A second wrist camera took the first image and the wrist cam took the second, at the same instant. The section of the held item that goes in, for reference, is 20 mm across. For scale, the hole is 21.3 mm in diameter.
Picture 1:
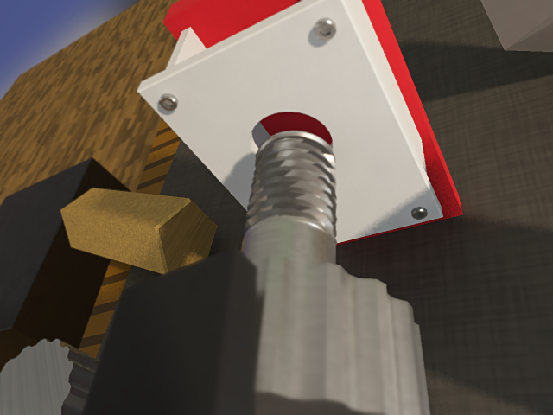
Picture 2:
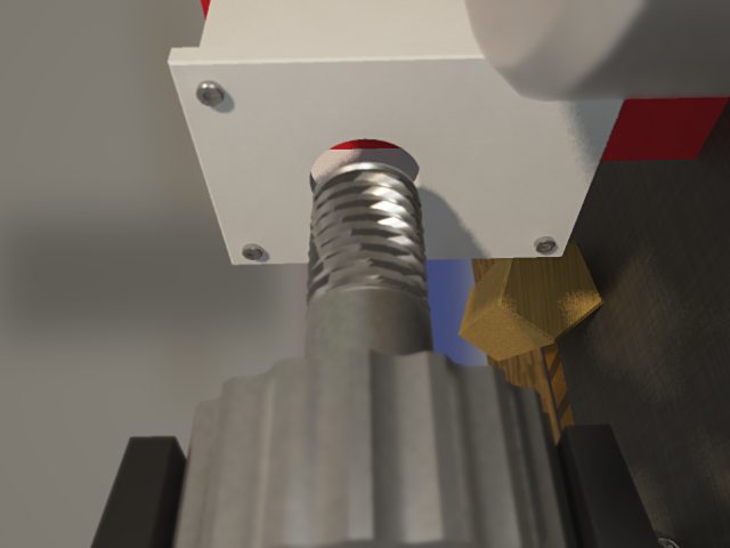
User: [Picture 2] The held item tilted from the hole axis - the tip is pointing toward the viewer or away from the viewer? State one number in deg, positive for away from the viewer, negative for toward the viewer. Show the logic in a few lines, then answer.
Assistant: If it were straight, the held item would be seen about 47° from end-on
It's seen about 46° from end-on
Its tail end leans 47 - 46 = 1° toward the viewer, so its tip points away from the viewer
Answer: 1
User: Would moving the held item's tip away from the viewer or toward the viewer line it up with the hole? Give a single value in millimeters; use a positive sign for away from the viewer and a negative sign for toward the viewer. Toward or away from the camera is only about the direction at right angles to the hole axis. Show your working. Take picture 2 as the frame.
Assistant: Picture 2: tip at (365, 199), hole at (365, 181)
Picture 1: tip at (295, 159), hole at (291, 144)
Let g be the gap along the axis, d the offset away from picture 2's camera, and s the offset to the right in picture 2
s ≈ 0.0 mm
In picture 2 it looks 3.1 mm out along the axis: 0.71 g + 0.71 d = 3.1
In picture 1 it looks 1.6 mm across the axis (right is positive): -0.84 d + 0.55 s = 1.6
Solving: g = 6.3 mm, d = -1.9 mm
Answer: 1.9
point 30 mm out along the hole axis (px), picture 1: (281, 239)
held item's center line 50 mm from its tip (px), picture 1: (280, 357)
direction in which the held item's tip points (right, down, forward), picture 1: [0.08, -0.76, 0.65]
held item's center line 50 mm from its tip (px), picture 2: (371, 471)
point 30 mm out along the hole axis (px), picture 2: (369, 315)
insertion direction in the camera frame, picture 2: [-0.02, -0.81, 0.59]
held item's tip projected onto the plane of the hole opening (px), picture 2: (365, 174)
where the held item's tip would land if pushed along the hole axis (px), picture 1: (297, 142)
